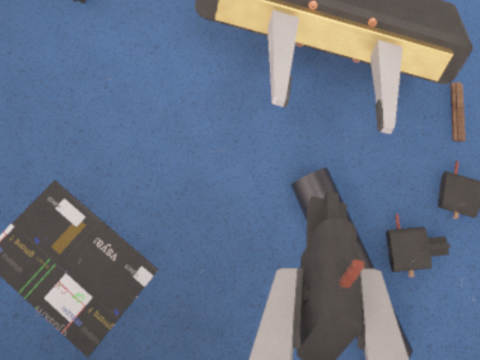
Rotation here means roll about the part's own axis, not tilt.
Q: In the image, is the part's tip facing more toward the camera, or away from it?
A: away

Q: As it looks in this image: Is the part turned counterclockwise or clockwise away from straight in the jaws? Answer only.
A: clockwise

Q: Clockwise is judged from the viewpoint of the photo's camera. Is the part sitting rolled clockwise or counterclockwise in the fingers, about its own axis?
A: clockwise
